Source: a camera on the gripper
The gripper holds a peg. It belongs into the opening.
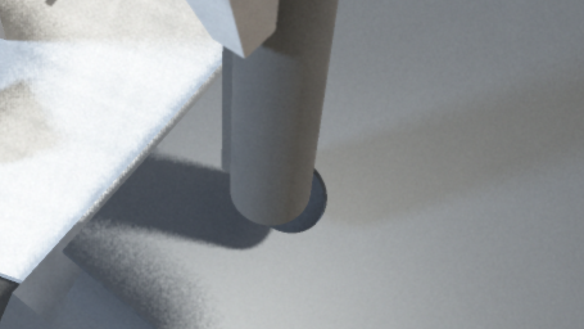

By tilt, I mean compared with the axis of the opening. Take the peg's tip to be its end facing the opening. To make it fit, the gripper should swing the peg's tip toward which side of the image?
Left

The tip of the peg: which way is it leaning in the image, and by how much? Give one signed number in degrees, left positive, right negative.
-14°

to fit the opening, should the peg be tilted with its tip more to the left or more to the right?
left

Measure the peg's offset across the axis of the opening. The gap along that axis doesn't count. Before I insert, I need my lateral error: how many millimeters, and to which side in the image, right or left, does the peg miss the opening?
5 mm, left

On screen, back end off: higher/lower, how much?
Higher, 11°

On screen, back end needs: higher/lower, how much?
Lower, 11°

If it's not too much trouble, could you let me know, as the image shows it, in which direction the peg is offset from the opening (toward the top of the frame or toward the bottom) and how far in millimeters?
Toward the bottom of the frame, 2 mm

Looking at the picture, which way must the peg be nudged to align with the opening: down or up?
Up

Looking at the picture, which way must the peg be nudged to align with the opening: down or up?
Up
